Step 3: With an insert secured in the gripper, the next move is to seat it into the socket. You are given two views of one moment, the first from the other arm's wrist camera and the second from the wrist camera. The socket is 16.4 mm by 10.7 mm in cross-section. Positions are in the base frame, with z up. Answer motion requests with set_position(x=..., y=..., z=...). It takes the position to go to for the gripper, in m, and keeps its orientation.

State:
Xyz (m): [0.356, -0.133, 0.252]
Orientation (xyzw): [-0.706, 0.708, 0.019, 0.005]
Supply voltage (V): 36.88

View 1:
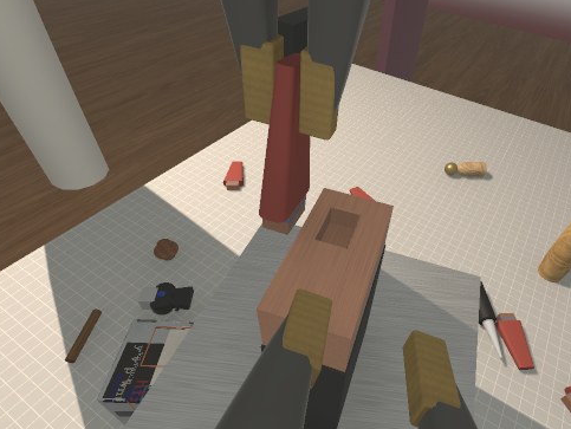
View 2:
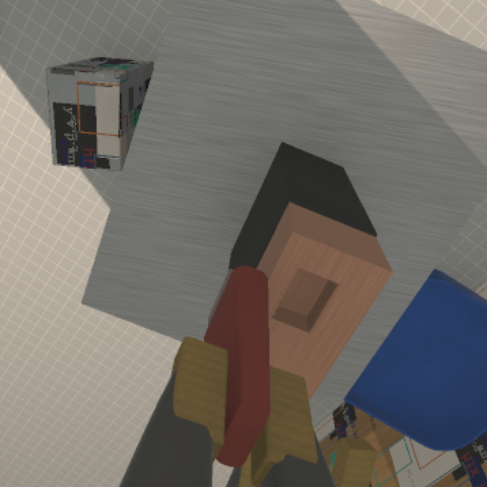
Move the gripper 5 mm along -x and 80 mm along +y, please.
set_position(x=0.351, y=-0.053, z=0.252)
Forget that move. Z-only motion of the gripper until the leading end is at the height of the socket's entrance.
set_position(x=0.356, y=-0.133, z=0.251)
